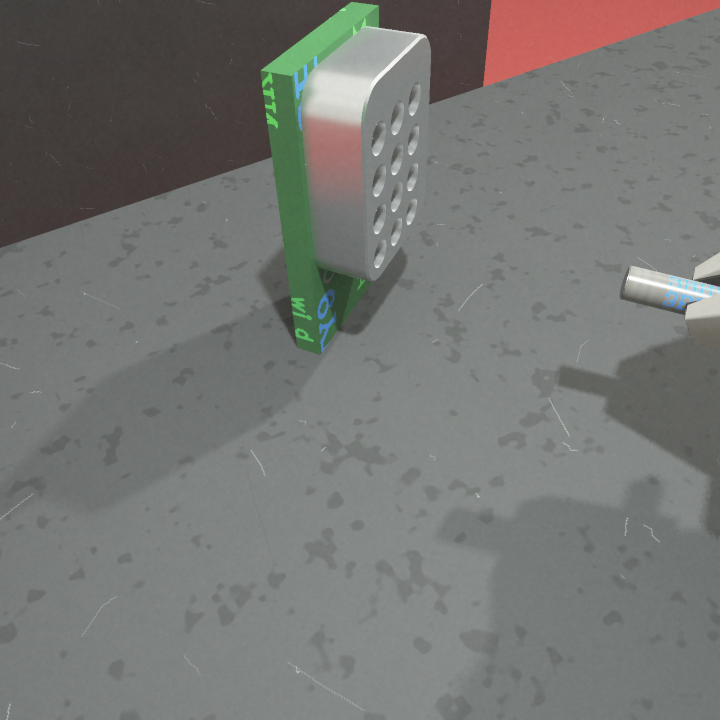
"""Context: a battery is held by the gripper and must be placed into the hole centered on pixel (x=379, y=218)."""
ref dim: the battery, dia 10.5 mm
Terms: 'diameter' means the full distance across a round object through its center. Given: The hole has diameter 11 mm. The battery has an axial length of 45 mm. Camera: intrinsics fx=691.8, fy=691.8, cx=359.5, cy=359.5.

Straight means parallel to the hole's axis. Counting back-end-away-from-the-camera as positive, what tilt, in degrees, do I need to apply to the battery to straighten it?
-7 degrees
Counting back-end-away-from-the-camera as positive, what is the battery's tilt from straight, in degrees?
7 degrees
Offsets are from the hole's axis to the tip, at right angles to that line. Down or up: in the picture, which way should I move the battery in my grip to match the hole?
up
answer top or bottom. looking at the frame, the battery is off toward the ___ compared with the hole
bottom
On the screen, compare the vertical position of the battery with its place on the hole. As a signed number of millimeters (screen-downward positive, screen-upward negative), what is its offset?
+1.5 mm
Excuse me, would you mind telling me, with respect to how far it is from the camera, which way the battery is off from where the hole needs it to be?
Too near the camera
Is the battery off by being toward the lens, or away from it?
Toward the lens, 5.3 mm.
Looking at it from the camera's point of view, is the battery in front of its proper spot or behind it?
front
